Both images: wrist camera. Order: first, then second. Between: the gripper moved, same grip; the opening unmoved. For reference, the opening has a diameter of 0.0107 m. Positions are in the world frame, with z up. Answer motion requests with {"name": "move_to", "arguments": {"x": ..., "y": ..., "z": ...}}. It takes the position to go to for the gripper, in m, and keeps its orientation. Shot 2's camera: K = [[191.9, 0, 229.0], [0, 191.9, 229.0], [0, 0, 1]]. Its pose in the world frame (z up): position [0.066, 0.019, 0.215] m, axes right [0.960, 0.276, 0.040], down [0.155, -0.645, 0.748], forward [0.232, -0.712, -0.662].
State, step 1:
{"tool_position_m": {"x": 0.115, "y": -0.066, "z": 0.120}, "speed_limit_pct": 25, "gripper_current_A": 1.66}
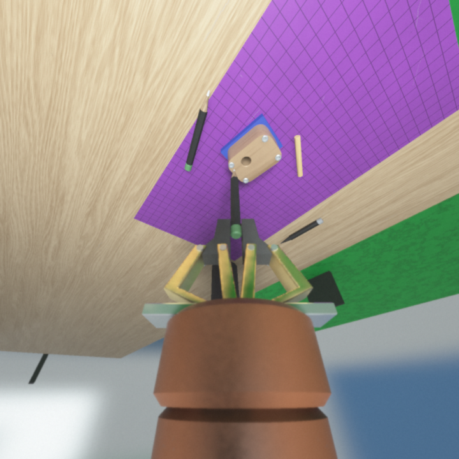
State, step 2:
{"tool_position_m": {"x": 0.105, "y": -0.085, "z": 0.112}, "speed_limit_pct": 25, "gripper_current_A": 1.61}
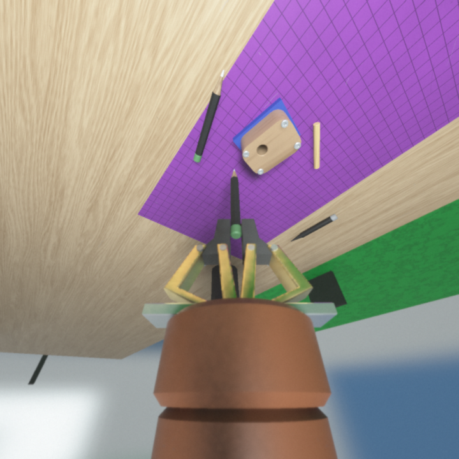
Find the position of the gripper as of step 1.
{"x": 0.115, "y": -0.066, "z": 0.120}
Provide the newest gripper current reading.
1.61 A
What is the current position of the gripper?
{"x": 0.105, "y": -0.085, "z": 0.112}
